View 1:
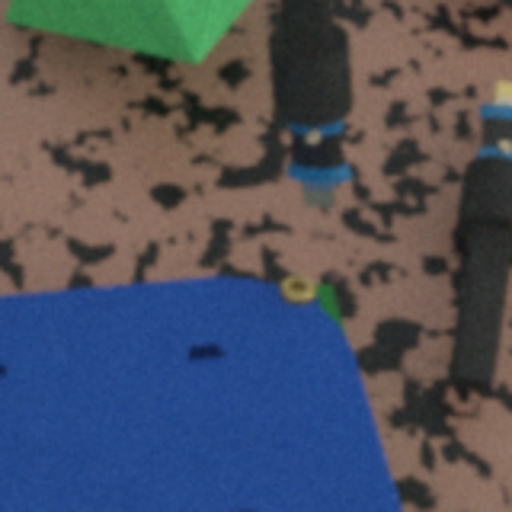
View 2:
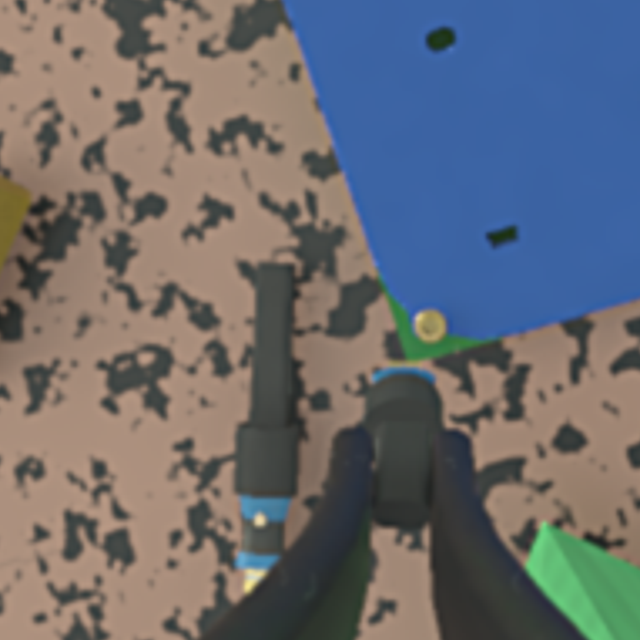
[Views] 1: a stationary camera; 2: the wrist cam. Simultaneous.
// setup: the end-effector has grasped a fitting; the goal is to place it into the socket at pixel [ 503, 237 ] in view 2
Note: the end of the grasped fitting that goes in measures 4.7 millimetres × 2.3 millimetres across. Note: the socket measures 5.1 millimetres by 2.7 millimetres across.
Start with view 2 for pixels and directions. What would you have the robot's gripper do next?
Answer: Tilt the fitting's tail end 6.3° left, pivoting on its tip. Turn it 19.9° counterclockwise, as seen from its tail end. Shift the fitting 13.2 mm right and 16.2 mm toward the top of the picture. Then push it straight in.
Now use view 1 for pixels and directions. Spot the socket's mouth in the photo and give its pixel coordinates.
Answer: [205, 351]
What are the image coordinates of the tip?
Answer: [321, 201]
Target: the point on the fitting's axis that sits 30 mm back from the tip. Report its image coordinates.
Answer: [307, 26]
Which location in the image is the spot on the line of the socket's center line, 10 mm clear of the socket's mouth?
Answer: [207, 298]
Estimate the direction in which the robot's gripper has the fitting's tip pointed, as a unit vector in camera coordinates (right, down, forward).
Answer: [0.15, 0.78, 0.60]
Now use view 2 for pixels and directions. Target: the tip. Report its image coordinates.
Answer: [404, 369]
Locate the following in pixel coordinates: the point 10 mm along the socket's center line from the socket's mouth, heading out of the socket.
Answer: [499, 252]
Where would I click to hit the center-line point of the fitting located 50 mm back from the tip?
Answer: [401, 501]
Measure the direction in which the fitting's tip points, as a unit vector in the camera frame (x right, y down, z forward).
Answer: [-0.02, -0.30, 0.95]
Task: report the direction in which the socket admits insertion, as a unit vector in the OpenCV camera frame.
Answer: [0.09, -0.32, 0.94]
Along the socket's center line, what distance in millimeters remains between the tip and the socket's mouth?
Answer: 15.7 mm
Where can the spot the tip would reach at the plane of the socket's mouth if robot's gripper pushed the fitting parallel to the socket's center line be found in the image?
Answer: [416, 338]
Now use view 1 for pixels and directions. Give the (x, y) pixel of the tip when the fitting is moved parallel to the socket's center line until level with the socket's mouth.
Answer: [315, 285]
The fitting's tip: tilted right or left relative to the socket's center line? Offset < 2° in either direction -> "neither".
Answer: Right
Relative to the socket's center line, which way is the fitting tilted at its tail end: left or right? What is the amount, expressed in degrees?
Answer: Left, 6.4°
